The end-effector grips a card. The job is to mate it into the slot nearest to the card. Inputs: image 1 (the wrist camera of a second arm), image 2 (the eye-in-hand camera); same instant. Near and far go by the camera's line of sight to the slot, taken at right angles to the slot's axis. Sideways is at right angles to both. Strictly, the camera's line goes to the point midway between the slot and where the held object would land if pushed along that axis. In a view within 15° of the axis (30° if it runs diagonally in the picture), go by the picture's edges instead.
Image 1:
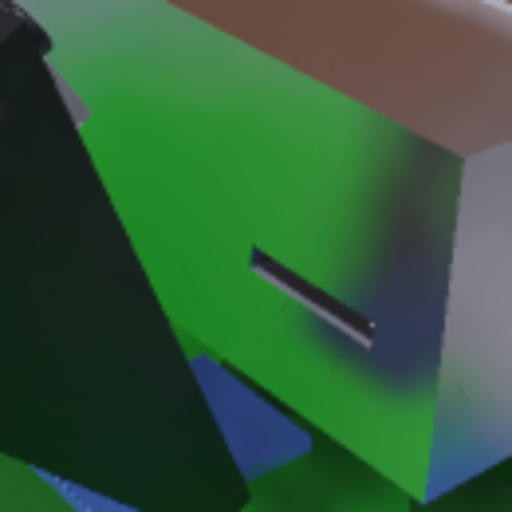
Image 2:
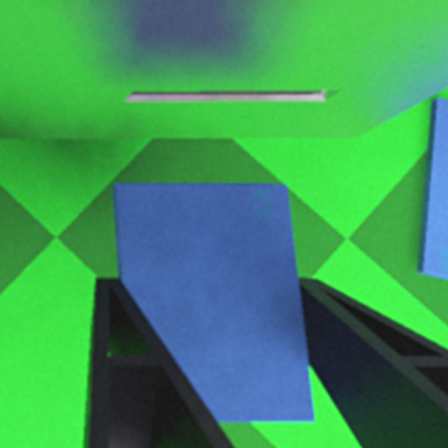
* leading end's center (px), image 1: (256, 400)
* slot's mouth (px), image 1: (309, 294)
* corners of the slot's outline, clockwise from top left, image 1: (254, 249), (369, 324), (368, 342), (253, 267)
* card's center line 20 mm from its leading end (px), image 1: (138, 453)
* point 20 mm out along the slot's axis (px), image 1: (194, 341)
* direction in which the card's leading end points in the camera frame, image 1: [0.70, -0.23, 0.67]
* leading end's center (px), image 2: (198, 184)
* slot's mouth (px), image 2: (230, 96)
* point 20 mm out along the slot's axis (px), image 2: (246, 251)
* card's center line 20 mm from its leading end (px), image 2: (212, 329)
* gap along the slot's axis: 8.4 mm
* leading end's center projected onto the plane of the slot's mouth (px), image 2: (193, 127)
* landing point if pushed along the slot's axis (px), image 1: (301, 379)

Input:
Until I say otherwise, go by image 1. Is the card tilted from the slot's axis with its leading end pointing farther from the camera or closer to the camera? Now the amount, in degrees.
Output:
0°

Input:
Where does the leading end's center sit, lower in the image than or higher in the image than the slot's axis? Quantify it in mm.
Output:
10.7 mm lower

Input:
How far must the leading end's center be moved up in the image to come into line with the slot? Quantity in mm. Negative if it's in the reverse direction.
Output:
10.7

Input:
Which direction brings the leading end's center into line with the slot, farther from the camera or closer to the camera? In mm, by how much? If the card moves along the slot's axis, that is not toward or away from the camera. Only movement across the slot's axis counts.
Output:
9.8 mm closer

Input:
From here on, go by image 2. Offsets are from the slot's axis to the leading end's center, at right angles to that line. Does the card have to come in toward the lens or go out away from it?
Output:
in

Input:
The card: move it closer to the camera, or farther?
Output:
Closer
